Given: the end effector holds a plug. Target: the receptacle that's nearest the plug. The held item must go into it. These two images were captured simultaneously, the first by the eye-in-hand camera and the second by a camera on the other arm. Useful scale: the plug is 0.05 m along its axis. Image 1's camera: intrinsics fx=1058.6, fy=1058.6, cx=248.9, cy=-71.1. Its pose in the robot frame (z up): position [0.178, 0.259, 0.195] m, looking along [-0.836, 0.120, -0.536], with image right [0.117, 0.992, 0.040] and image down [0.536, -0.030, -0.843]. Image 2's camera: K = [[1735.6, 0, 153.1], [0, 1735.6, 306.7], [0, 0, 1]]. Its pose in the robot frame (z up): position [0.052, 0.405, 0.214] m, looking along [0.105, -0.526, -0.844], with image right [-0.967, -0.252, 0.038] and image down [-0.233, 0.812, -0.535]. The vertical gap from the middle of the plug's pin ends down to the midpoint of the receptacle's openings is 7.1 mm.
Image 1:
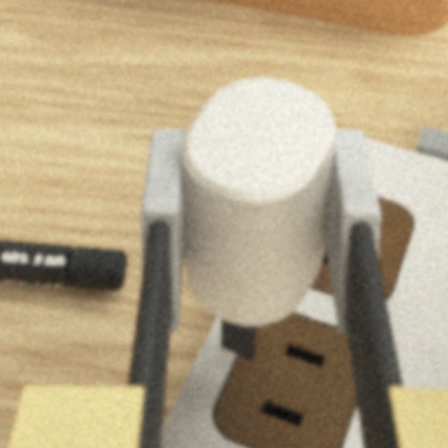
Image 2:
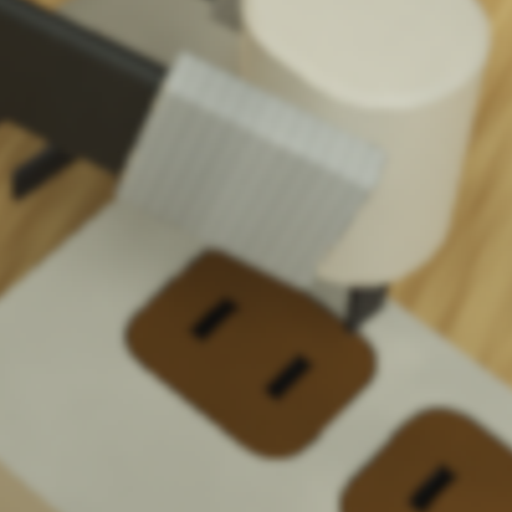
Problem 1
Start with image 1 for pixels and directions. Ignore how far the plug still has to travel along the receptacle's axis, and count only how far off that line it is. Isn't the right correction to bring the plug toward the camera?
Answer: Yes
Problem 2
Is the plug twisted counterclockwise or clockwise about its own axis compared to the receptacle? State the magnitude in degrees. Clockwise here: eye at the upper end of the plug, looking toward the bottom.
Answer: Clockwise, 5°
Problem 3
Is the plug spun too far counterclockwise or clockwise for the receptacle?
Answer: Clockwise
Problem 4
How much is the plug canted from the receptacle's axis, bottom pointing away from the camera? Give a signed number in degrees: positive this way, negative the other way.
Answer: +3
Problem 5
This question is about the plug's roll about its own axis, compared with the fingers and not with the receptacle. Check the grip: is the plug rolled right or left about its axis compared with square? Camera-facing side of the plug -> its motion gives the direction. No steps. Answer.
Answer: Left
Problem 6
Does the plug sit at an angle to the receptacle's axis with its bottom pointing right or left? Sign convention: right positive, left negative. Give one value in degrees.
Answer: +1
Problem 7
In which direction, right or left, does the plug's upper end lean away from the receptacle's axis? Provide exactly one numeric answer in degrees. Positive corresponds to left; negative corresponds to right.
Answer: +1
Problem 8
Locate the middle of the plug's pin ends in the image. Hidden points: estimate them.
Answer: [253, 324]
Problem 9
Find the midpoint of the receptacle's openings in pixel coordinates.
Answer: [293, 383]
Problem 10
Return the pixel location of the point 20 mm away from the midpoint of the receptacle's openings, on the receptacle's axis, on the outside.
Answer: [301, 312]
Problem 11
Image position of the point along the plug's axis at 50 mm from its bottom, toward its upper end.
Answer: [259, 132]
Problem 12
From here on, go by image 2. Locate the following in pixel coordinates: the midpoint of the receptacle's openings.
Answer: [250, 347]
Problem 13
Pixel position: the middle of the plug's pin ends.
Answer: [327, 290]
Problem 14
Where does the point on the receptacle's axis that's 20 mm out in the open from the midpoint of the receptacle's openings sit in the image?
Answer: [265, 261]
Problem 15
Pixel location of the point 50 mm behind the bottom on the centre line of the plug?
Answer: [366, 10]
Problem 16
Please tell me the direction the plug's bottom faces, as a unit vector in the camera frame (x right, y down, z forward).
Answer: [0.00, 0.57, 0.82]
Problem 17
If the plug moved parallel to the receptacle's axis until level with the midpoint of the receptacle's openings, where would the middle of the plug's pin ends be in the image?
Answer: [321, 319]
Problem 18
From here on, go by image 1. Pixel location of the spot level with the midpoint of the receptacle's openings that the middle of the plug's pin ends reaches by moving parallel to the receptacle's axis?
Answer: [251, 348]
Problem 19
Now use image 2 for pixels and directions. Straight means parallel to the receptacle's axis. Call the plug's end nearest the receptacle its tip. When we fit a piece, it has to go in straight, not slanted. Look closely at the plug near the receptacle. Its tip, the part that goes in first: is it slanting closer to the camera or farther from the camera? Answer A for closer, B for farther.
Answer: A
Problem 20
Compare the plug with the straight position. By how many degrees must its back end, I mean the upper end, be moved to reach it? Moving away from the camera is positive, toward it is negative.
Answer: -2°
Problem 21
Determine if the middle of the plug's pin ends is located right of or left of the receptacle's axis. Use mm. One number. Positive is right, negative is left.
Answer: +8.2
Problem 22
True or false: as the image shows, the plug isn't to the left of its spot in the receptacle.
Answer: True
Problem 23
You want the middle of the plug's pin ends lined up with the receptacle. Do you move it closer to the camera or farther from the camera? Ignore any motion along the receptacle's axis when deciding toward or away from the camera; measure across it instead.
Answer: Closer
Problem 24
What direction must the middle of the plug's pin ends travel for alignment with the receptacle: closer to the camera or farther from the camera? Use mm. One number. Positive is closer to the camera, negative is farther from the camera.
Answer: +6.3
